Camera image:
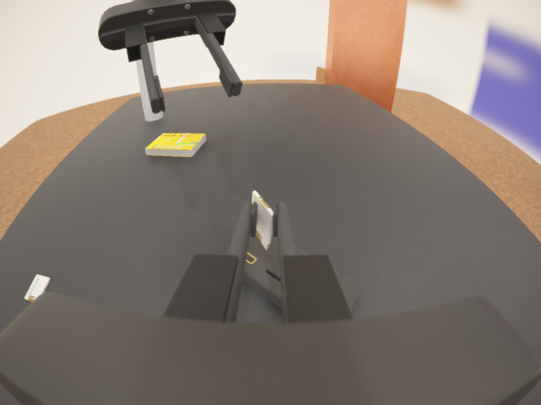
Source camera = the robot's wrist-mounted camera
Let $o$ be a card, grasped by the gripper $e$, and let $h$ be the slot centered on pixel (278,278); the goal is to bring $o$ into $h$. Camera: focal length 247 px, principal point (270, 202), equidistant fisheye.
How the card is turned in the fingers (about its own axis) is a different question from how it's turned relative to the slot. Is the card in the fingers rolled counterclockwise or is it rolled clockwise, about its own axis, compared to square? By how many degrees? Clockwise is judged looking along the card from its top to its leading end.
counterclockwise, 31 deg

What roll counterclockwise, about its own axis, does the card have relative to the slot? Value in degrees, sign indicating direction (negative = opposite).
-18

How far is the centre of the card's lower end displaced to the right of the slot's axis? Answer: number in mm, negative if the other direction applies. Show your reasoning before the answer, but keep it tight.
Leading end at (258, 237), slot at (278, 278)
Gap along the axis ≈ 33.0 mm
Pushed straight in, it lands at (259, 266)
Its miss has a component of 18.8 px left
Scale that way ≈ 1.3 px/mm
Offset = 18.8 / 1.3 = 14.5 mm
So: -14.5

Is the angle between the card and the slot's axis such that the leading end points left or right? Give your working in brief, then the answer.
Leading end at (258, 237)
30 mm back along its center line: (263, 204)
If it were straight, that would be at (258, 203)
The difference has a component of 5.2 px right
At about 1.65 px/mm, that's 5.2 / 1.65 = 3.2 mm
Its top leans asin(3.2 / 30) = 6° that way, so its leading end points left
So: left

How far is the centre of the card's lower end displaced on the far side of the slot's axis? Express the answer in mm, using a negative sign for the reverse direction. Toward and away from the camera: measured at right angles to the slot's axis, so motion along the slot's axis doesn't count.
11.7

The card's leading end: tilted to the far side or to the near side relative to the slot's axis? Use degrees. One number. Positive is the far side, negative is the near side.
2

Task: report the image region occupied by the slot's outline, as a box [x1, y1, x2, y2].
[265, 269, 292, 288]

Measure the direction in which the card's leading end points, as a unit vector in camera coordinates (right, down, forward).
[-0.12, 0.76, 0.64]

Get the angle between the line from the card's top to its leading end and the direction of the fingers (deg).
68 deg

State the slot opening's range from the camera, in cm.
18.9 cm
